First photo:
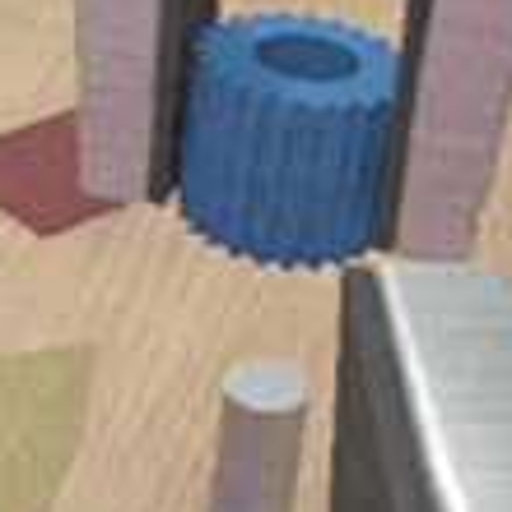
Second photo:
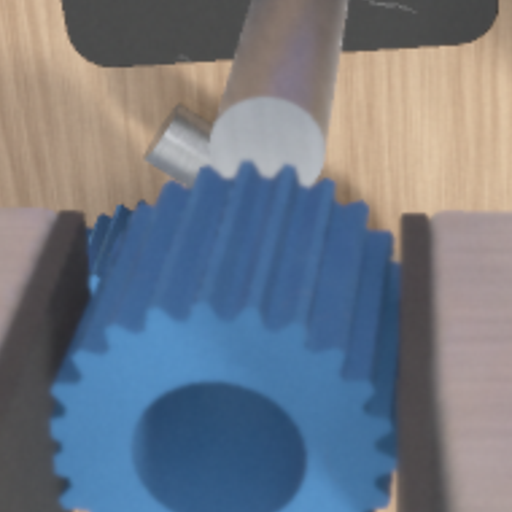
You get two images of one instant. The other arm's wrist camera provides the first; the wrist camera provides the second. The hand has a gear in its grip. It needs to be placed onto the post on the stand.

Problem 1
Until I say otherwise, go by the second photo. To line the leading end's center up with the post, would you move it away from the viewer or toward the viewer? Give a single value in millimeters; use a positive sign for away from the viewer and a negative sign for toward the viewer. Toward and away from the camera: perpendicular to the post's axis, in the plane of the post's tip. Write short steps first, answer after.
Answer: The second photo: leading end at [260, 297], post at [267, 150]
The first photo: leading end at [279, 215], post at [266, 384]
Let g be the gap along the axis, d the offset away from the second photo's camera, and s the offset to the right in the second photo
s ≈ 2.1 mm
In the second photo it looks 12.3 mm out along the axis: 0.44 g + 0.9 d - 0.01 s = 12.3
In the first photo it looks 21.0 mm out along the axis: 0.81 g + 0.54 d + 0.22 s = 21.0
Solving: g = 24.1 mm, d = 1.9 mm
Answer: -1.9
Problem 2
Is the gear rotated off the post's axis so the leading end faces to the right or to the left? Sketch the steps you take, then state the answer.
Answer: Leading end at [260, 297]
20 mm back along its center line: [223, 438]
If it were straight, that would be at [233, 434]
The difference has a component of 8.6 px to the left
At about 13.59 px/mm, that's 8.6 / 13.59 = 0.6 mm
Its tail end leans asin(0.6 / 20) = 2° that way, so its leading end points to the right
Answer: Right
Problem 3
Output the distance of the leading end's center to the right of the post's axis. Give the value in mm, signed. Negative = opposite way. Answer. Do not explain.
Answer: 2.1
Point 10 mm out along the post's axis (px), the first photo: [275, 320]
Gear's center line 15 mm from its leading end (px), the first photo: [297, 109]
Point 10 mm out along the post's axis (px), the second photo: [256, 196]
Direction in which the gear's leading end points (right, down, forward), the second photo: [0.06, -0.43, 0.90]
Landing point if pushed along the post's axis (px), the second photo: [284, 173]
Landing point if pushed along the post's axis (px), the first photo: [259, 371]
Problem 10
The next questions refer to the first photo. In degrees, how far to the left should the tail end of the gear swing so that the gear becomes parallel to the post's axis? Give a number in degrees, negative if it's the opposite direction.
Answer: 2
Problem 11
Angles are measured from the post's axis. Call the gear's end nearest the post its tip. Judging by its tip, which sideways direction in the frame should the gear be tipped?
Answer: Right
